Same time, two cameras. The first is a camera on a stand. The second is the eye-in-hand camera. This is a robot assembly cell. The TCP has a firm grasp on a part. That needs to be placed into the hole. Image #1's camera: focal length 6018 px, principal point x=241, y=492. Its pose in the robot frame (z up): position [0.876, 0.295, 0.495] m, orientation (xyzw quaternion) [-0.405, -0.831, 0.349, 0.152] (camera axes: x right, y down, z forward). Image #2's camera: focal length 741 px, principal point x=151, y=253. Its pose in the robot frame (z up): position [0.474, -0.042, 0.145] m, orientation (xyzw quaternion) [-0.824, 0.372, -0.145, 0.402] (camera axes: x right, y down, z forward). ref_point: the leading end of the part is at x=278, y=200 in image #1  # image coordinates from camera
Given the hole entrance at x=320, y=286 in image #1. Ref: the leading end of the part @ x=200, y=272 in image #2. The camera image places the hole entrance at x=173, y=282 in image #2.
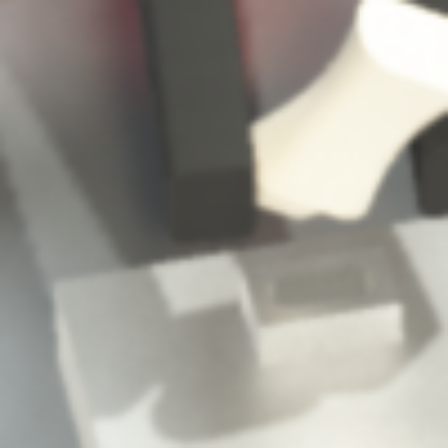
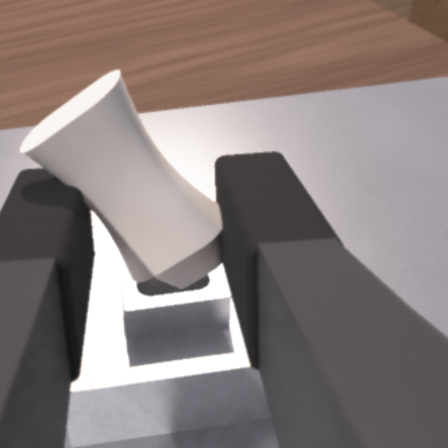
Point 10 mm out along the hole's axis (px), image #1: x=318, y=213
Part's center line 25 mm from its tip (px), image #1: x=411, y=58
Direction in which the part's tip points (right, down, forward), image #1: [-0.52, 0.53, 0.67]
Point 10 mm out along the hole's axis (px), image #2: x=170, y=226
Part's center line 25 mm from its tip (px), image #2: x=80, y=125
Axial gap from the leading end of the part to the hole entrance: 6.8 mm
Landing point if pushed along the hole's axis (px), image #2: x=201, y=310
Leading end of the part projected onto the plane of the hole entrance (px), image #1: x=280, y=249
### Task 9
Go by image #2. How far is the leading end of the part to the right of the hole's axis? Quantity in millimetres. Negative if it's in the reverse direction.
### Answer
3.8
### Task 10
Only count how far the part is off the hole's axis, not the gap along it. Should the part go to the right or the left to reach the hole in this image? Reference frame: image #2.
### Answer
The left
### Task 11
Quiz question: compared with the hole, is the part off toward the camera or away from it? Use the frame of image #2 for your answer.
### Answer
Toward it
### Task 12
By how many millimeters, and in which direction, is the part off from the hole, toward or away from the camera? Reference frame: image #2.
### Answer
5.9 mm toward the camera
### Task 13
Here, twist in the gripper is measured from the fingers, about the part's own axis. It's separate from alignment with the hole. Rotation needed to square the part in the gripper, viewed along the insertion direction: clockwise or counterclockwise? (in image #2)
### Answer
Counterclockwise
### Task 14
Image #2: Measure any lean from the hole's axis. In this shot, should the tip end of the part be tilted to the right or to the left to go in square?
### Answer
It should be tilted to the left.
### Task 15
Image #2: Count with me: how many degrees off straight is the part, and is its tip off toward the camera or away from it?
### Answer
9 degrees, toward the camera.
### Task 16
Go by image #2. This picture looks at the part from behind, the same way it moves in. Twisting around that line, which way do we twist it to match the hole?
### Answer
Counterclockwise.
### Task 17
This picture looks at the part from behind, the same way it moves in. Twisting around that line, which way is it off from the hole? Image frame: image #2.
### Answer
Clockwise.
